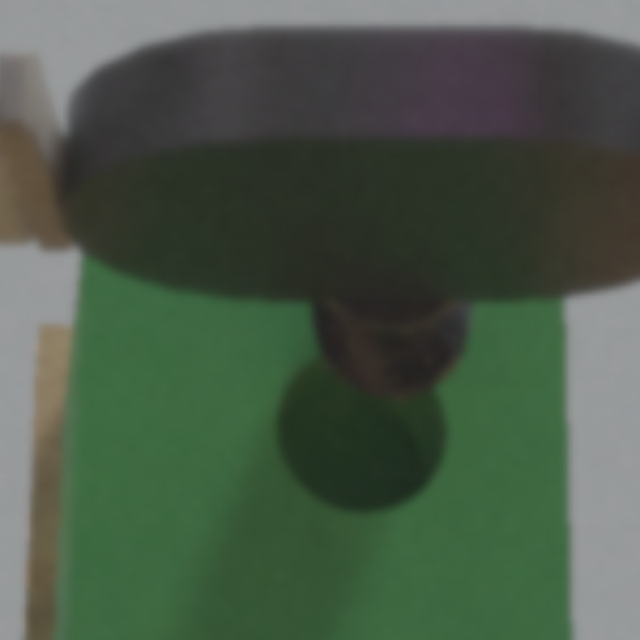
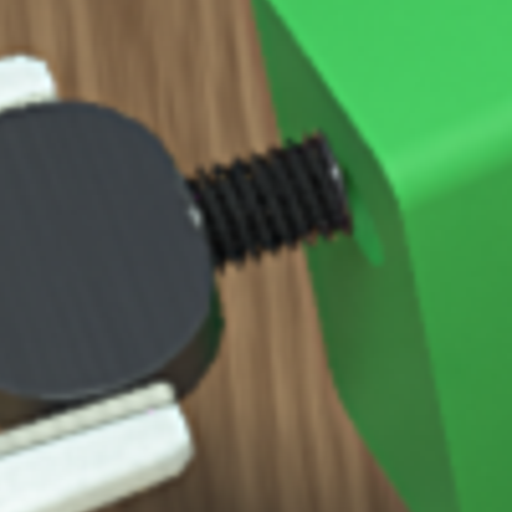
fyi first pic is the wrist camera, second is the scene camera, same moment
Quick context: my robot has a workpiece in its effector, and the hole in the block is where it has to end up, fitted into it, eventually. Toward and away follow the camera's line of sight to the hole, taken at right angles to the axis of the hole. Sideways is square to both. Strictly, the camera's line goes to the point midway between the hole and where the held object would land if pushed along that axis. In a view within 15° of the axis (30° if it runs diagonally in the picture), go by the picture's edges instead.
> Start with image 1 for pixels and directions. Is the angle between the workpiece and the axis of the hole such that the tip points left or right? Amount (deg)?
8.2° right
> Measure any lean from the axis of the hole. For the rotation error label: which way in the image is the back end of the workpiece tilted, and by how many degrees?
Left, 8.2°
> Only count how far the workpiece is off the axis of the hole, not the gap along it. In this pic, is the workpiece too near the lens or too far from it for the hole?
Too far
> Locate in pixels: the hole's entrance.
(362, 428)
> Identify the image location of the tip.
(392, 325)
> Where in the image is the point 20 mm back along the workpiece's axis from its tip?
(392, 206)
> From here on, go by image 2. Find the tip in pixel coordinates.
(337, 181)
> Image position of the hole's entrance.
(354, 210)
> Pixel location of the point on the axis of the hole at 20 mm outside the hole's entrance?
(147, 305)
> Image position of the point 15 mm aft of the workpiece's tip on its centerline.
(171, 233)
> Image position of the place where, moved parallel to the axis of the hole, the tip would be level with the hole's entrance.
(353, 174)
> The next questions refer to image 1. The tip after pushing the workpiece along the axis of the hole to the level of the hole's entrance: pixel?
(388, 332)
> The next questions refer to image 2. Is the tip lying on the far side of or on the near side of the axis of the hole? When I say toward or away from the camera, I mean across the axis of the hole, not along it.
near side
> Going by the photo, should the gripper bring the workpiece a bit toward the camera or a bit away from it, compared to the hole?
A bit away from the camera, 5.9 mm.
